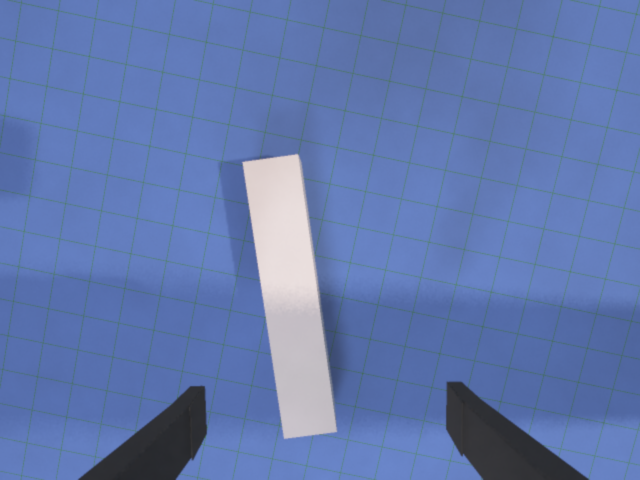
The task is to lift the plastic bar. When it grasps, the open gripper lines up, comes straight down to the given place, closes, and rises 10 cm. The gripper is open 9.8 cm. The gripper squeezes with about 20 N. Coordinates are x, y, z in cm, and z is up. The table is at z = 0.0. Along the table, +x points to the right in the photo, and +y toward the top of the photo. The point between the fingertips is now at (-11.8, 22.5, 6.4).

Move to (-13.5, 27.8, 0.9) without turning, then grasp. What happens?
It's held firmly, and lifts cleanly.
